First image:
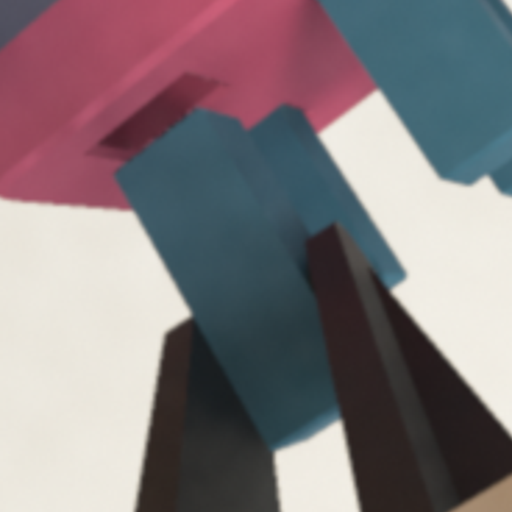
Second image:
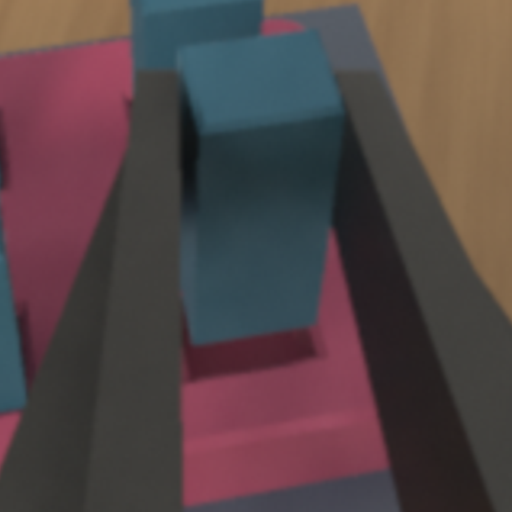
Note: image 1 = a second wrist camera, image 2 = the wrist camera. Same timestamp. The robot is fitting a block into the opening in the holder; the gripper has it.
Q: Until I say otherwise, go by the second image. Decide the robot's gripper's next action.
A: Move the block 1 mm nearer to the camera. Then guide it straight in.
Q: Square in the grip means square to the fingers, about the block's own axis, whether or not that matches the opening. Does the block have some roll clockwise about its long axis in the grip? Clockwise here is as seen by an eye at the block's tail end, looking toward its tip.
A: no
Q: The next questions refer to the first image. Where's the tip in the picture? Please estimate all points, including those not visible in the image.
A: (174, 142)
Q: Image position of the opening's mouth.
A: (160, 119)
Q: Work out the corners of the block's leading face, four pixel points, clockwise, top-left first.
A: (116, 168), (196, 106), (230, 116), (154, 174)
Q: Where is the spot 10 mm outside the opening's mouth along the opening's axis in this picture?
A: (196, 180)
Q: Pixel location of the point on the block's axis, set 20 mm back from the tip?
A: (247, 266)
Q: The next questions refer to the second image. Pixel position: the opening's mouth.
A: (242, 318)
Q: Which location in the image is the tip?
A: (244, 295)
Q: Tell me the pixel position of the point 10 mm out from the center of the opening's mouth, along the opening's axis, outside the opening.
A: (245, 274)
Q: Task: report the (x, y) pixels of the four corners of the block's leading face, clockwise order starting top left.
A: (180, 268), (288, 251), (309, 323), (197, 342)
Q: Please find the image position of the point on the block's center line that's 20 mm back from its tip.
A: (251, 201)
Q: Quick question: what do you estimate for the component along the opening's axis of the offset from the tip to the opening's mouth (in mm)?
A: 3
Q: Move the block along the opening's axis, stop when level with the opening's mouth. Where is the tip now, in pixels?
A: (243, 310)
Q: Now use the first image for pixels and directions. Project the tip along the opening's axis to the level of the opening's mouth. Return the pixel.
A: (162, 122)
